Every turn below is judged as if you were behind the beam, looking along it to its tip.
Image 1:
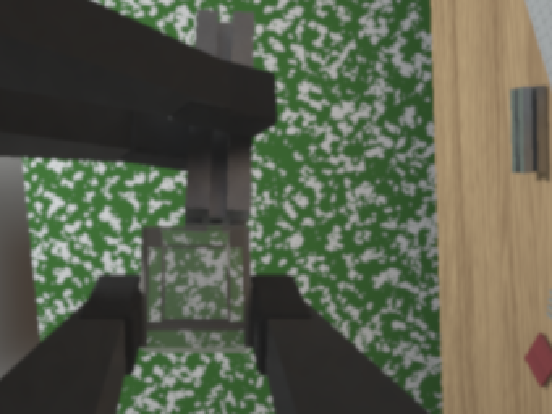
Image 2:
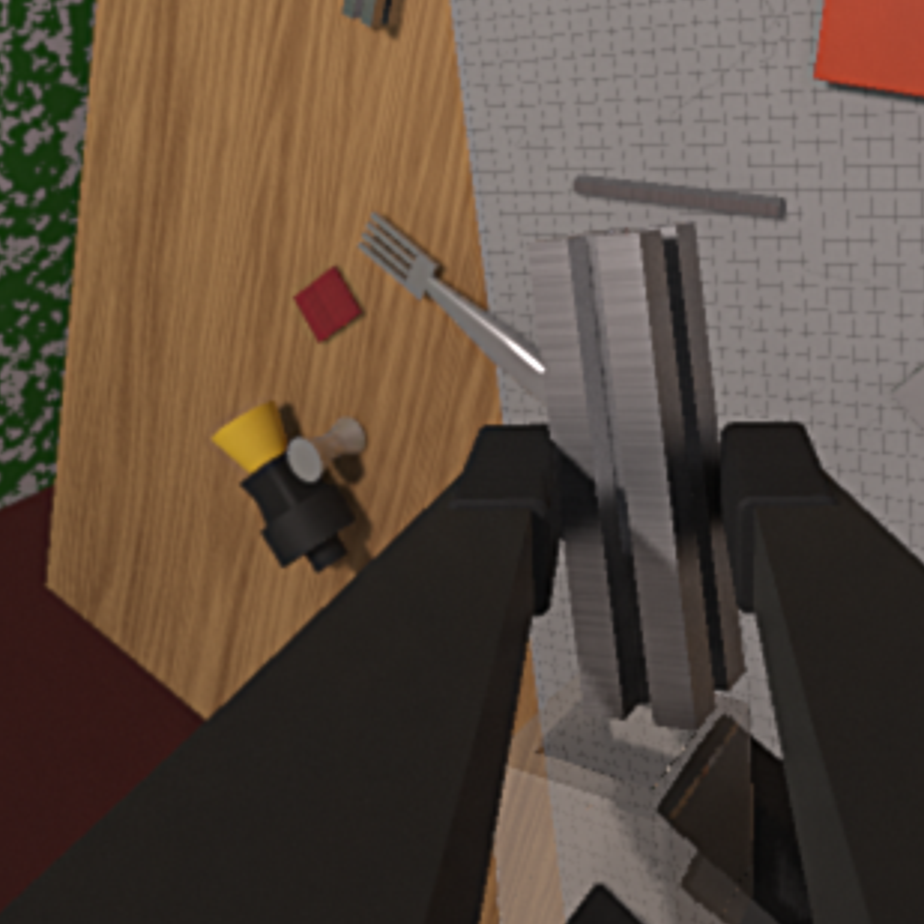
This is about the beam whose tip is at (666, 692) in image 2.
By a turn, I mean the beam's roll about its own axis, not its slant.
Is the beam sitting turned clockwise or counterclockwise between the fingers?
Clockwise

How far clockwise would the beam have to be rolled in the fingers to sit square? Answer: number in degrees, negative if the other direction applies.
-27.7
